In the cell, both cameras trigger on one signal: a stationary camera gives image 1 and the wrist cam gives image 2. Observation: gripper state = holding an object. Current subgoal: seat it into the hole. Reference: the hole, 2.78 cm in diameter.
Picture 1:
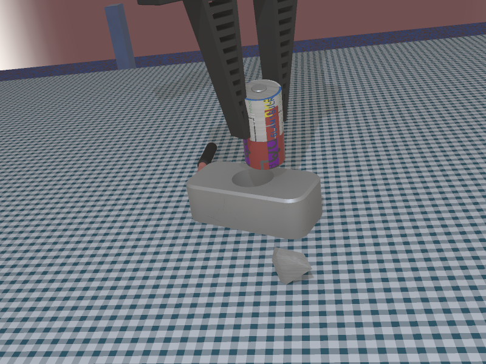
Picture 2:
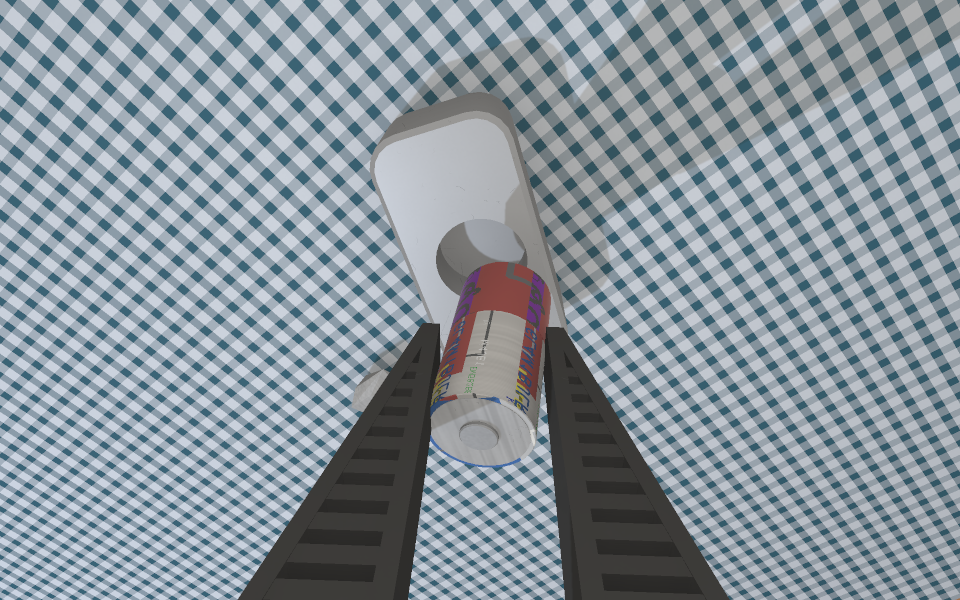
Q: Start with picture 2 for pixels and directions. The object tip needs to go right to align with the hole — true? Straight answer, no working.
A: no
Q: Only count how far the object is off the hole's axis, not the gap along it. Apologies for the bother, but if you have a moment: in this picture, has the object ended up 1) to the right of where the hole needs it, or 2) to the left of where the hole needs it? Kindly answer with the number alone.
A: 1
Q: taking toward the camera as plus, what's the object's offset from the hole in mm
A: -6 mm
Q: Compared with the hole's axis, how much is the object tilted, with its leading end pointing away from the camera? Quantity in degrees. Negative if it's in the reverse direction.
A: -9.2
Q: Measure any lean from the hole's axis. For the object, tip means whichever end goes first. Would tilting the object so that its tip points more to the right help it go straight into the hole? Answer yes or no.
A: no
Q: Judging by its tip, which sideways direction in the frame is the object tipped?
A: Right
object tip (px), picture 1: [265, 158]
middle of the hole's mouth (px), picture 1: [252, 177]
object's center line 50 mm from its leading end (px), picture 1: [259, 89]
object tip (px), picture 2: [506, 297]
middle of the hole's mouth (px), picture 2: [481, 261]
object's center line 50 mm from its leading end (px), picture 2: [479, 433]
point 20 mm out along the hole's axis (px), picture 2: [479, 293]
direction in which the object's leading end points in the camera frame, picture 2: [0.16, -0.62, 0.77]
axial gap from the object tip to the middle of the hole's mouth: 12 mm
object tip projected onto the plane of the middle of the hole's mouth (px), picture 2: [506, 278]
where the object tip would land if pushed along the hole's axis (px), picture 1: [266, 175]
